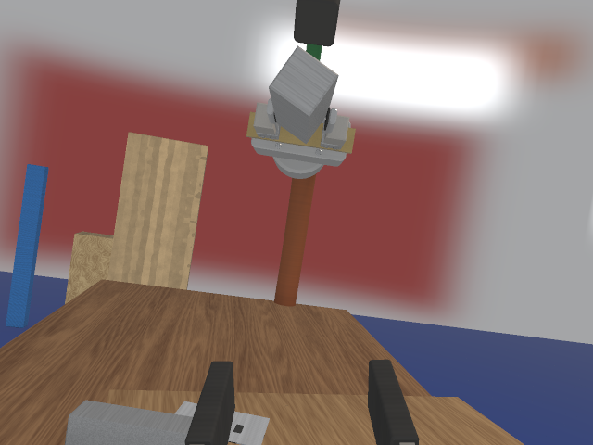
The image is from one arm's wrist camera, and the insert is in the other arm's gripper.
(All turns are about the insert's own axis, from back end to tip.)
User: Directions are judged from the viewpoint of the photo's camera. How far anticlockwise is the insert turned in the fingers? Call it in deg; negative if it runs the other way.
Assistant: -26
